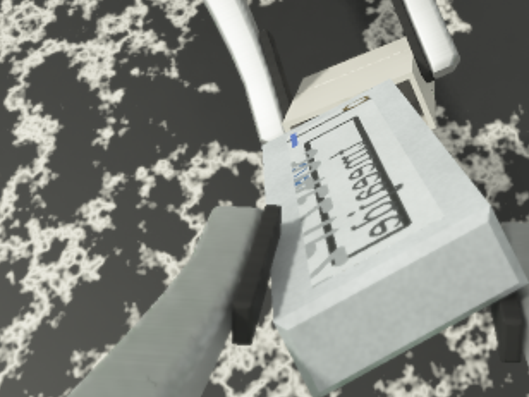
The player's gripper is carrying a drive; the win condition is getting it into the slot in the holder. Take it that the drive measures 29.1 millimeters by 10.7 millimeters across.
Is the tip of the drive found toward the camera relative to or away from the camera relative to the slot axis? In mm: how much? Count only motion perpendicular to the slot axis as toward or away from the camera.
Toward, 5 mm

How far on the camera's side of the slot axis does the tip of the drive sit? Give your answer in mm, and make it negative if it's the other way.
5

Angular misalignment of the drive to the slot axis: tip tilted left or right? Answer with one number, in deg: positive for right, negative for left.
-9

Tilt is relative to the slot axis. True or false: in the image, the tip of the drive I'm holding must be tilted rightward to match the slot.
True

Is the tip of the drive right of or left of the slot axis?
Left

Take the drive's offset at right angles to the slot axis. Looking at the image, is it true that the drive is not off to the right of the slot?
Yes

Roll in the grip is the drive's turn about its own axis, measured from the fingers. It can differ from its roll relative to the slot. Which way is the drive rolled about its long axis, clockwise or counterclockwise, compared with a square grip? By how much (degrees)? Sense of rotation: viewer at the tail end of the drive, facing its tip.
Counterclockwise, 29°

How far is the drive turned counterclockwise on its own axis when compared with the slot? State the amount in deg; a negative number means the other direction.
4

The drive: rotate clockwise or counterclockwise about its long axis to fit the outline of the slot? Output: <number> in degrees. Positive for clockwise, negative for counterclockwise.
4

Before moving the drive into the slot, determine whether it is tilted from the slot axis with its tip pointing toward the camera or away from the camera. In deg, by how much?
Away, 6°

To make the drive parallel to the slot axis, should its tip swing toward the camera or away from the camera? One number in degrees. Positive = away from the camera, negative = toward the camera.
-6

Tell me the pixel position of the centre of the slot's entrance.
[358, 125]

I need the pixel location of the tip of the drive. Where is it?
[337, 133]

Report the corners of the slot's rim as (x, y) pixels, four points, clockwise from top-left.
[289, 127], [409, 78], [428, 124], [308, 172]

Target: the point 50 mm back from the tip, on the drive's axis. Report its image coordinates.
[366, 208]

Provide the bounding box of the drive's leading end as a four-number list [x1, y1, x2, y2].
[269, 84, 405, 182]

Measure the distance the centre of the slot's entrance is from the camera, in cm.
23.9 cm

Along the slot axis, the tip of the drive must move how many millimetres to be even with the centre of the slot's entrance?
25 mm

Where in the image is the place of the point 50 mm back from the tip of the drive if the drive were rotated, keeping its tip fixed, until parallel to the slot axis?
[311, 230]

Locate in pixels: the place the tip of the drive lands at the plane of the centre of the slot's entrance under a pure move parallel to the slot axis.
[346, 101]

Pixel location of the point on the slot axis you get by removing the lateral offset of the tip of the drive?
[351, 161]
